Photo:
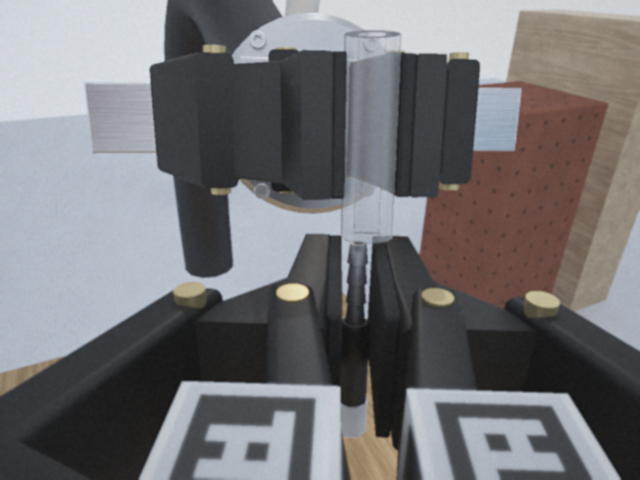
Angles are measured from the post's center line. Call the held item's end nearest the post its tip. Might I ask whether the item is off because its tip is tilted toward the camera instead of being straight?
Yes
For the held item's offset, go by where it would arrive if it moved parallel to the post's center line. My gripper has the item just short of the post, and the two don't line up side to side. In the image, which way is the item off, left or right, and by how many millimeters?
Right, 1 mm
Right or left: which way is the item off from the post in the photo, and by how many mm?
Right, 1 mm
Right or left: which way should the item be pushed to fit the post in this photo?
It should be pushed to the left.
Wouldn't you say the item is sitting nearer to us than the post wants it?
Yes
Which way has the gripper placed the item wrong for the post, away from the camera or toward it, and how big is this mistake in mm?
Toward the camera, 3 mm.
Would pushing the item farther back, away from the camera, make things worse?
No
